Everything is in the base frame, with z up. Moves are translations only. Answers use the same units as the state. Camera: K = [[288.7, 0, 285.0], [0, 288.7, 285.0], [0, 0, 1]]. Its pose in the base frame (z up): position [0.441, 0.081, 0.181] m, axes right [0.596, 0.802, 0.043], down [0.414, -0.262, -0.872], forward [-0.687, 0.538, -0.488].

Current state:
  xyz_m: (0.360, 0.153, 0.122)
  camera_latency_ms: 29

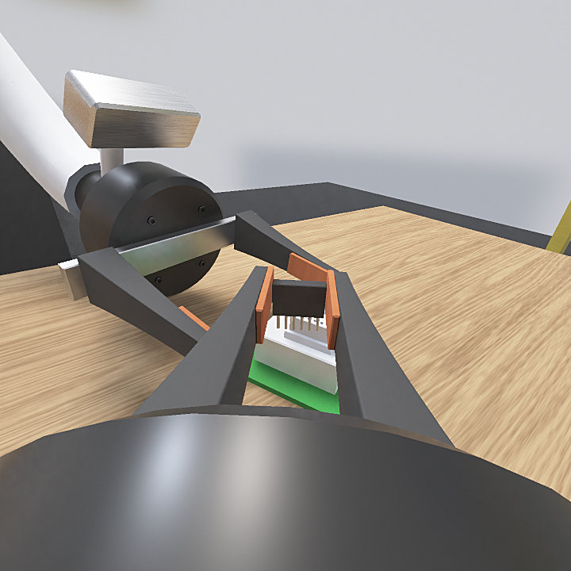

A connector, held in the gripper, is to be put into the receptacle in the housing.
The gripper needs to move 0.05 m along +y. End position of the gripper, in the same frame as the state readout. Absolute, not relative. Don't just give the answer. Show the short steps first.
Now at (0.360, 0.153, 0.122)
Move by (0.000, 0.050, 0.000)
x: 0.360 + 0.000 = 0.360
y: 0.153 + 0.050 = 0.203
z: 0.122 + 0.000 = 0.122
Final answer: (0.360, 0.203, 0.122)
